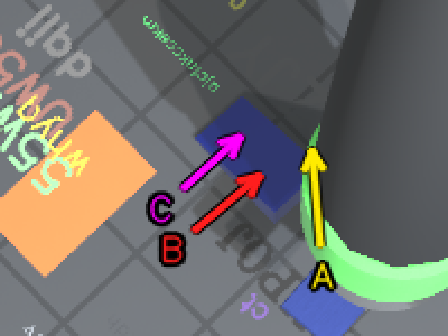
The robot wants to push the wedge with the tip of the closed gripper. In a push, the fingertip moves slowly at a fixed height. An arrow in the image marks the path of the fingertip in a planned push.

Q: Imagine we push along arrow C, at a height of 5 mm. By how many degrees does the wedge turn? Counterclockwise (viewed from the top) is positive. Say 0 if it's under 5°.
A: -49
